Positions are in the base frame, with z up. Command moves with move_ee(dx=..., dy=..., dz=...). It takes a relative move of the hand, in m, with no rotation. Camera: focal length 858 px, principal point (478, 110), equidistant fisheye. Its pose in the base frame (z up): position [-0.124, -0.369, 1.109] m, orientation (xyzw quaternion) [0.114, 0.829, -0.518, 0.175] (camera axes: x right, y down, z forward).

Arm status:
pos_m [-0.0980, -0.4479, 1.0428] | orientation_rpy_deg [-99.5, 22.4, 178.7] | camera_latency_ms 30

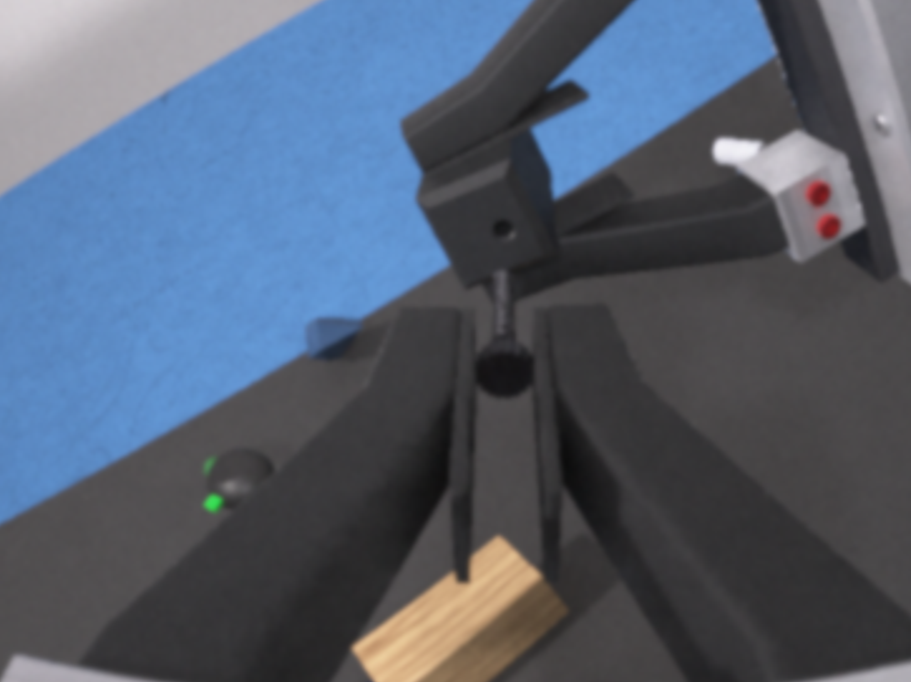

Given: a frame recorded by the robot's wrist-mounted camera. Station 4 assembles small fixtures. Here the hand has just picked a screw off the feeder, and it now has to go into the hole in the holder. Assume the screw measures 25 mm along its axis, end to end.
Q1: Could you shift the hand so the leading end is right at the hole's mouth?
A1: move_ee(dx=0.0017, dy=-0.0217, dz=-0.0059)
